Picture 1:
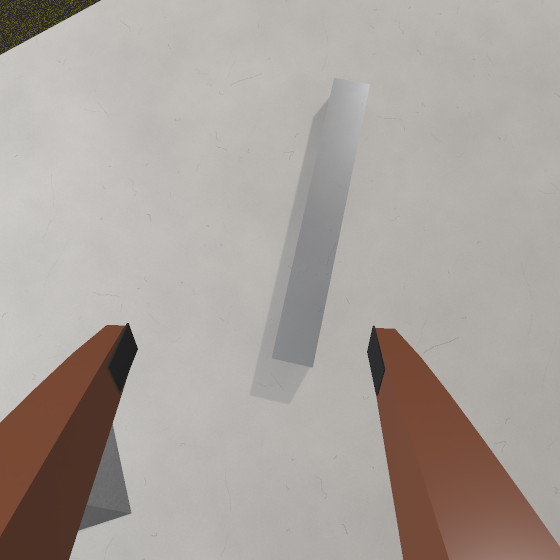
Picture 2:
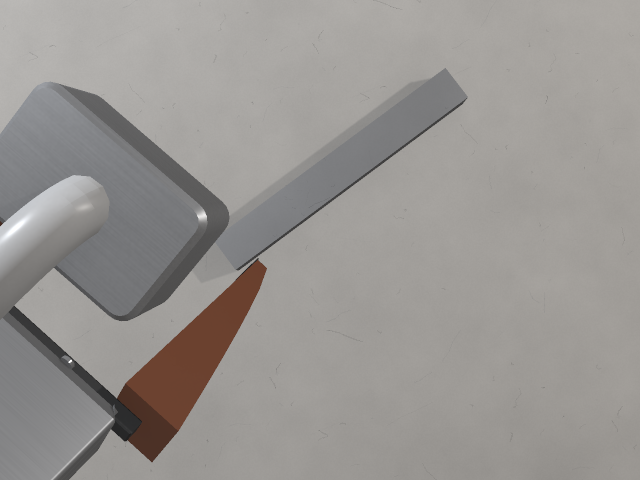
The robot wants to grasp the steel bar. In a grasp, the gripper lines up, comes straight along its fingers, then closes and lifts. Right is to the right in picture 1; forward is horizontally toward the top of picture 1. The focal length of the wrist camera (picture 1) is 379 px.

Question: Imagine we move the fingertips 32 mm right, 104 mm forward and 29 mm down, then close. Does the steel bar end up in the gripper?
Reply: No

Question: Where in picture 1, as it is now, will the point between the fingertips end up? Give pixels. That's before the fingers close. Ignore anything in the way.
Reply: (337, 91)

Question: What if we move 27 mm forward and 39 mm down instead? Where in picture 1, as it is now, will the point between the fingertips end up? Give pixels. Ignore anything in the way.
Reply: (260, 273)

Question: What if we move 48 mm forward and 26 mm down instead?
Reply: (258, 216)

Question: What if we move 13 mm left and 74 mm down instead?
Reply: (236, 343)

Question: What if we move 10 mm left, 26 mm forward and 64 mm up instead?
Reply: (143, 139)
